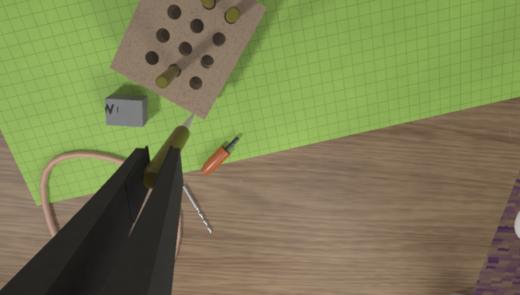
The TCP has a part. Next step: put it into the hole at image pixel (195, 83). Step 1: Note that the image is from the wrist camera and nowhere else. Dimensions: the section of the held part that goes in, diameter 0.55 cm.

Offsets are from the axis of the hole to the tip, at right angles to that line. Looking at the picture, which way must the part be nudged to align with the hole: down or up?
Up
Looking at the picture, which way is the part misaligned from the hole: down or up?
Down
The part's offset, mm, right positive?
2.8 mm
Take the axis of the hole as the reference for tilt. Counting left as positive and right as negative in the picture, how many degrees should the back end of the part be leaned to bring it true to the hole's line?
-4°
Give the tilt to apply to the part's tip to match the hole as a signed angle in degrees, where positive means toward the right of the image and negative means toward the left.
-4°
